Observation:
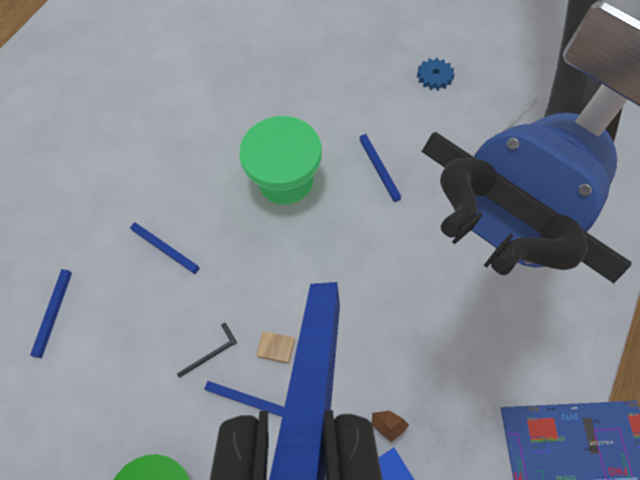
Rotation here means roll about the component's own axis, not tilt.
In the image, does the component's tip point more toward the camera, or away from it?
Away
